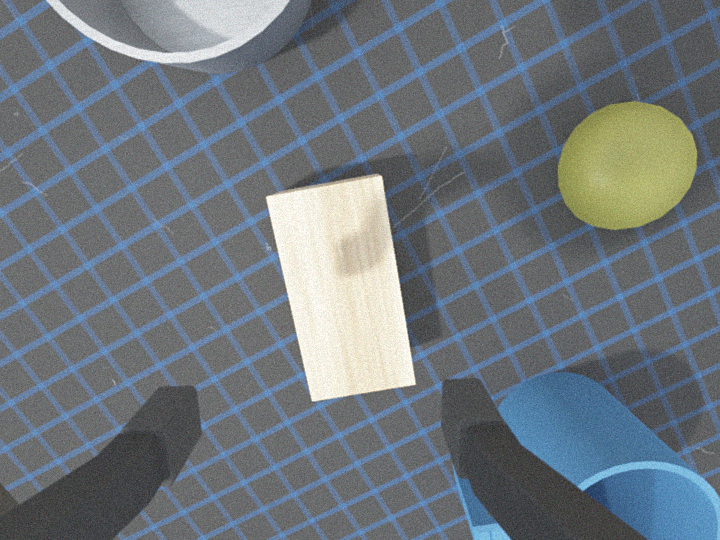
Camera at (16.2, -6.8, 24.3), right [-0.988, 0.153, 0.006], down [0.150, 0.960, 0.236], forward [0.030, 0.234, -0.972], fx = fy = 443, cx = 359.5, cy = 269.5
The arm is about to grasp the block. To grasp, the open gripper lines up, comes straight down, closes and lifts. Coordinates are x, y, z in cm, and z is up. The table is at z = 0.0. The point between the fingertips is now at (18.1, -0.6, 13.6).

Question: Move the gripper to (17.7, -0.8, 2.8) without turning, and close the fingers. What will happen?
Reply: It's held firmly, and lifts cleanly.

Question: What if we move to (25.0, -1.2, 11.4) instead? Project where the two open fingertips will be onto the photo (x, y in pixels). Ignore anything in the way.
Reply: (6, 386) and (210, 380)

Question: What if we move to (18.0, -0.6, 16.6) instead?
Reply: (154, 491) and (473, 482)
